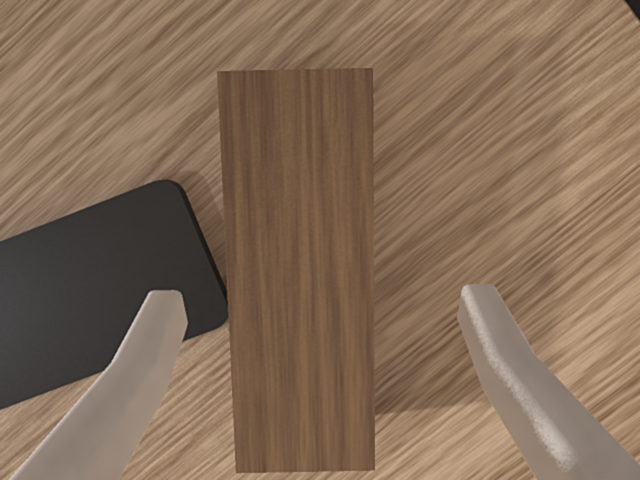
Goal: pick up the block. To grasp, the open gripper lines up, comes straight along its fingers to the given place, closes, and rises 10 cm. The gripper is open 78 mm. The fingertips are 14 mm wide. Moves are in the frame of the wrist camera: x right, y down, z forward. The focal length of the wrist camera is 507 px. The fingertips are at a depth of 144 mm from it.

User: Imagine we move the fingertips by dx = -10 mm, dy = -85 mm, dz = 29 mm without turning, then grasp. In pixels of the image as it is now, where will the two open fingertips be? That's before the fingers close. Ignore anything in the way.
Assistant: (177, 49) and (406, 45)

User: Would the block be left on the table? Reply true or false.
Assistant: true

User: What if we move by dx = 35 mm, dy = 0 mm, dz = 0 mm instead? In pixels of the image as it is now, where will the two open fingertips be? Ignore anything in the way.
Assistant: (307, 309) and (582, 303)

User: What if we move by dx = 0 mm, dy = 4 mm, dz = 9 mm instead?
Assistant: (192, 319) and (451, 313)

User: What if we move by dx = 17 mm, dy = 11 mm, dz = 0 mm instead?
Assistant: (245, 347) and (519, 341)

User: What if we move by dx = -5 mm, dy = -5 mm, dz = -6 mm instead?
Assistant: (160, 294) and (447, 289)

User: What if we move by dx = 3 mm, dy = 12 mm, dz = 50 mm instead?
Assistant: (226, 322) and (430, 318)

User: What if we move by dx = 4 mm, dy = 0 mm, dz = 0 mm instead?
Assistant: (197, 309) and (472, 303)
